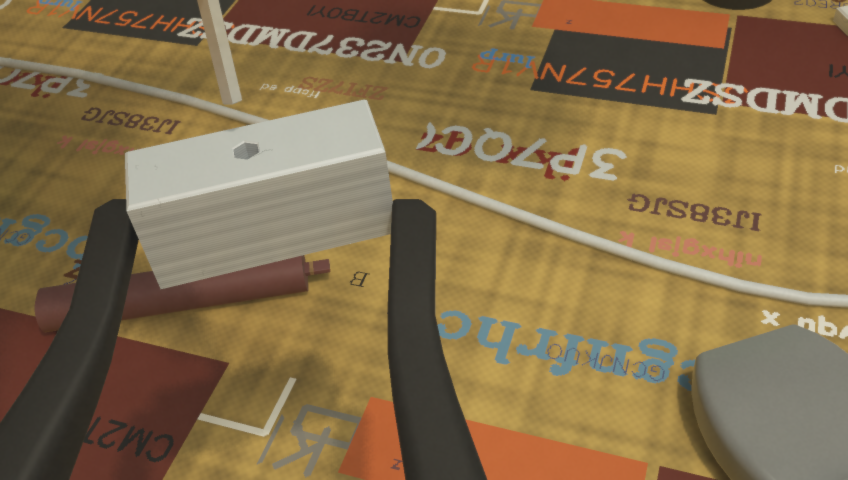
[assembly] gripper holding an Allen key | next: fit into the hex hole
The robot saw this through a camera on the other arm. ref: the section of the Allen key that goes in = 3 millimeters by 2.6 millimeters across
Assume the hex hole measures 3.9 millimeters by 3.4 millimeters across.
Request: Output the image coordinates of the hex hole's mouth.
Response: (245, 149)
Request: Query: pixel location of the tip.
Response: (232, 101)
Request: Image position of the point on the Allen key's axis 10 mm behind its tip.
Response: (215, 29)
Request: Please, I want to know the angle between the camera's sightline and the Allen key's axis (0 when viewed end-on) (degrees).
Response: 71°
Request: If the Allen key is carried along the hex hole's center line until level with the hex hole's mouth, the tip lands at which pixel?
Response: (241, 133)
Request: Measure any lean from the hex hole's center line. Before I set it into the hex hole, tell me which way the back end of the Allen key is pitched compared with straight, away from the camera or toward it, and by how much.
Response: Away from the camera by 15°
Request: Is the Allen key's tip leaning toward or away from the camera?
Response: It's leaning toward the camera.
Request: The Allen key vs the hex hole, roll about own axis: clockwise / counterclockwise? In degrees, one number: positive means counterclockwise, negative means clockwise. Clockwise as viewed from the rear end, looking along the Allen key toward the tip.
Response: 1
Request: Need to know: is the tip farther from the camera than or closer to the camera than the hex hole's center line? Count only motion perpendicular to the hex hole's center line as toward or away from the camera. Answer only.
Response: farther
